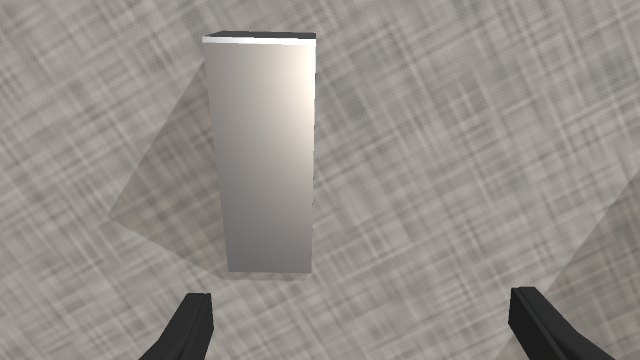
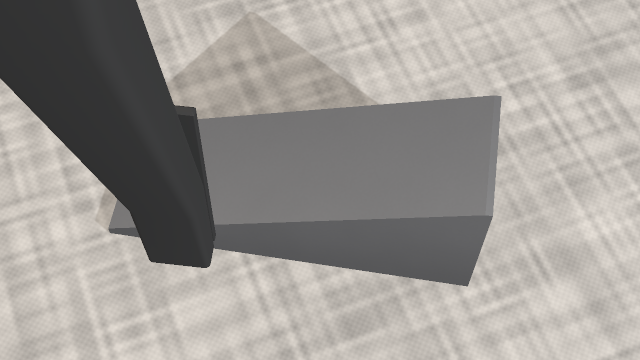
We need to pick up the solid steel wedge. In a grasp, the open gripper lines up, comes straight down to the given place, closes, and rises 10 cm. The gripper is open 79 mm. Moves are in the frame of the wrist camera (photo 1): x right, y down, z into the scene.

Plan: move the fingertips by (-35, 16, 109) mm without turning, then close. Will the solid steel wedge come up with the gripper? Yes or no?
No
